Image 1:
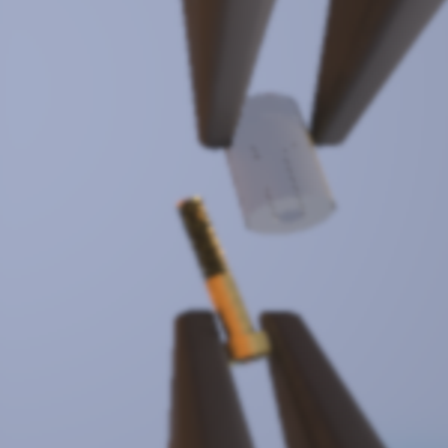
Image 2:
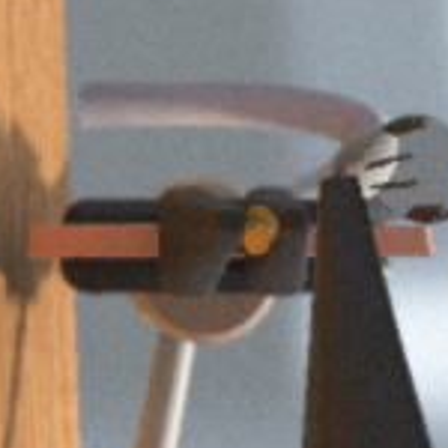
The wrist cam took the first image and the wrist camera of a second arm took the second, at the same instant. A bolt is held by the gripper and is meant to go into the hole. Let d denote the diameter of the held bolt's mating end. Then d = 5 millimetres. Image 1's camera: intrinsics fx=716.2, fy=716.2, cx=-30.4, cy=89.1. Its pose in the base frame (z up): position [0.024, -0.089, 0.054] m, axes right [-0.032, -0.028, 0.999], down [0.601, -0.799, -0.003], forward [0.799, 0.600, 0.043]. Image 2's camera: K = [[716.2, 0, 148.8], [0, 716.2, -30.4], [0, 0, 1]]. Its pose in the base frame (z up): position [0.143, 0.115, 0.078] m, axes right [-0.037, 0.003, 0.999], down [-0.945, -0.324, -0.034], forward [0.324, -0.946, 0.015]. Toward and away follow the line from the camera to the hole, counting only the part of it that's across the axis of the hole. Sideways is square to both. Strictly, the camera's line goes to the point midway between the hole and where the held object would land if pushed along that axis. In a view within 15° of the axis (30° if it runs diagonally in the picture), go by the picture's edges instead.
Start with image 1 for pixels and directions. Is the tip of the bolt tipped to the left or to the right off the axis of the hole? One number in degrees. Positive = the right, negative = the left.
-7

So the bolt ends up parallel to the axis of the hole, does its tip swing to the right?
Yes

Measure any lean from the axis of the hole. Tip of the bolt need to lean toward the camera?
No

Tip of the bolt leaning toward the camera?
Yes

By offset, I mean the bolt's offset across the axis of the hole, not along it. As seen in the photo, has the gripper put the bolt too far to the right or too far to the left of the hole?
It has put it too far to the left.

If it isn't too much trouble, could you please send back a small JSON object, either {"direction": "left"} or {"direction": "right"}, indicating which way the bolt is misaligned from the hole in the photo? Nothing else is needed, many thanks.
{"direction": "left"}

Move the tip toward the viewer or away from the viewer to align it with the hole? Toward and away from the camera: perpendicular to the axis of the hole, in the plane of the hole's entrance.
Away

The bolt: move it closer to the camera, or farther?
Farther
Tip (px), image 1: [188, 202]
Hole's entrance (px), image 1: [290, 216]
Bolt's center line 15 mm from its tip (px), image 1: [220, 283]
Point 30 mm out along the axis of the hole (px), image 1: [342, 376]
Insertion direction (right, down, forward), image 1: [-0.03, -0.80, 0.60]
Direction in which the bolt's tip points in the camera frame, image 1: [-0.21, -0.84, 0.51]
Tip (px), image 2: [256, 241]
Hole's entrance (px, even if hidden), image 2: [377, 175]
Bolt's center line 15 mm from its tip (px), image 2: [258, 231]
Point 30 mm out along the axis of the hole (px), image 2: [337, 182]
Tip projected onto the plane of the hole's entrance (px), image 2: [258, 241]
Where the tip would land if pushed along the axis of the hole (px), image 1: [185, 190]
